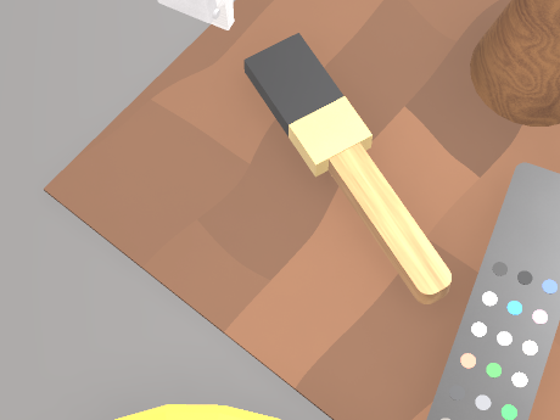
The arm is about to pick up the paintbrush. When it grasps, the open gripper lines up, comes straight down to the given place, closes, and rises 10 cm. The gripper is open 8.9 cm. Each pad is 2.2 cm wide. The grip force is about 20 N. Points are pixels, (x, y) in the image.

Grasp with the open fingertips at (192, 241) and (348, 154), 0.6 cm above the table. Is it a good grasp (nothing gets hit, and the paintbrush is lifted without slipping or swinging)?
No.
